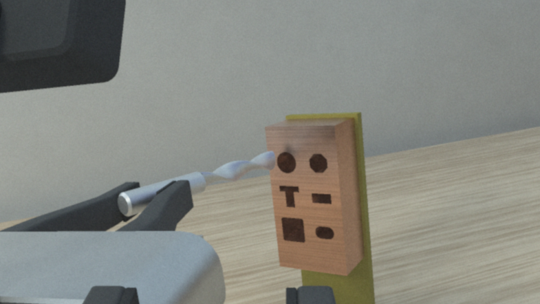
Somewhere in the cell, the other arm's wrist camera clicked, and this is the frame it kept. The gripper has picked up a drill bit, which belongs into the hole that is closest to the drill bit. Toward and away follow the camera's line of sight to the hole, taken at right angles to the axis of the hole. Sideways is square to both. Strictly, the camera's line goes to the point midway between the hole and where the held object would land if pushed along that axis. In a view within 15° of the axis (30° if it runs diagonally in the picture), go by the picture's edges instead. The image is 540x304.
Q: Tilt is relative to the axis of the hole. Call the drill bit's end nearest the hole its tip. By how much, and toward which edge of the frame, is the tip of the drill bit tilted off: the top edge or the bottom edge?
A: 5° toward the bottom edge

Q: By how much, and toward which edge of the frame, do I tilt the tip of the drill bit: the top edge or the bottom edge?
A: 5° toward the top edge

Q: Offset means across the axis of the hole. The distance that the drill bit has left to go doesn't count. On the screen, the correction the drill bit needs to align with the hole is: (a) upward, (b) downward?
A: (b) downward

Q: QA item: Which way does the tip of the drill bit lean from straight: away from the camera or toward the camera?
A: The tip leans 11° toward the camera.

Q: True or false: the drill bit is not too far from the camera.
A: False
